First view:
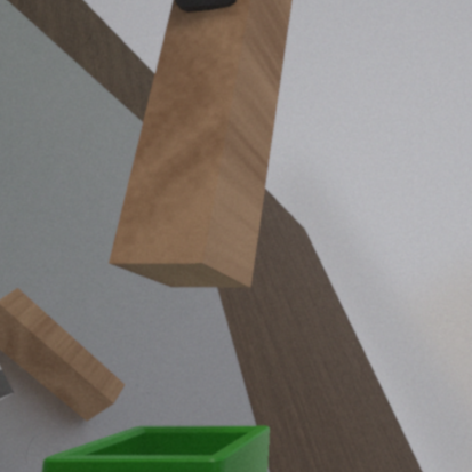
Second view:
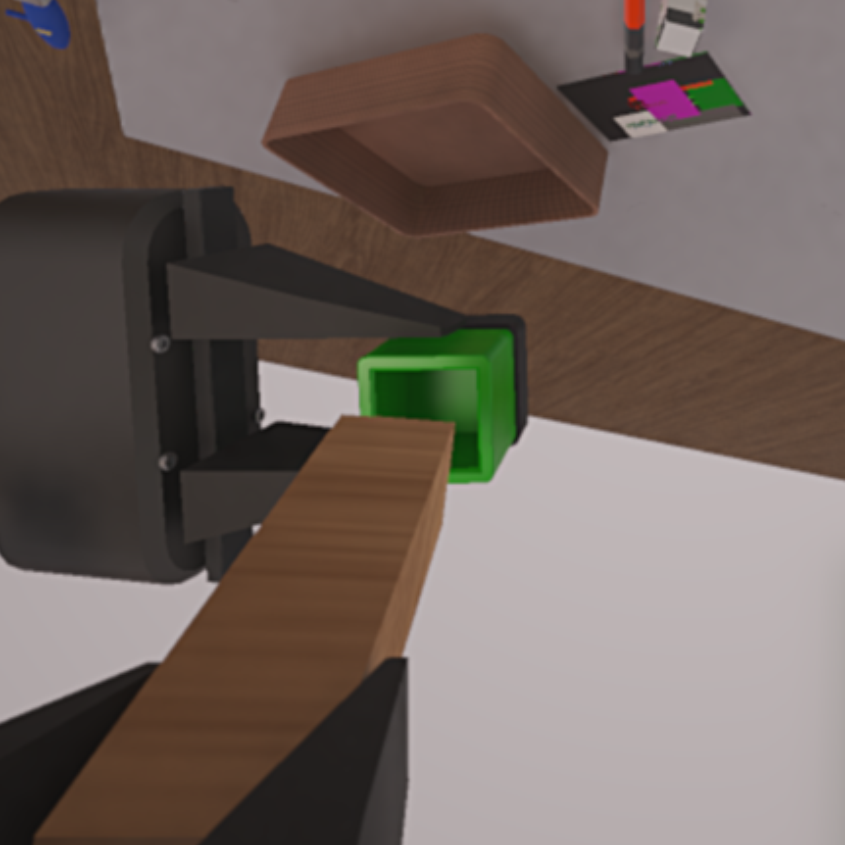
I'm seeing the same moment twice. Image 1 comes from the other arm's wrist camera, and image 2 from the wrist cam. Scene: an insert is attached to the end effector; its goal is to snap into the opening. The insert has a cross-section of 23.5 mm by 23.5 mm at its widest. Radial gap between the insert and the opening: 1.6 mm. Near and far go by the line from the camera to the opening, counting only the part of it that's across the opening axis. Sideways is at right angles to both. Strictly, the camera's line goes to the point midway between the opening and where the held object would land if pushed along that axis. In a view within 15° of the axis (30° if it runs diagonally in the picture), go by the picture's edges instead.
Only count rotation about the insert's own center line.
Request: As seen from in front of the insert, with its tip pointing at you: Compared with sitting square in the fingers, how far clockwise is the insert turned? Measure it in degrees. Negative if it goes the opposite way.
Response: -9
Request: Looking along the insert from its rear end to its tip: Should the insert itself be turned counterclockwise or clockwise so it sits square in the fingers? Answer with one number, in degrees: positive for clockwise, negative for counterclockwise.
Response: -9
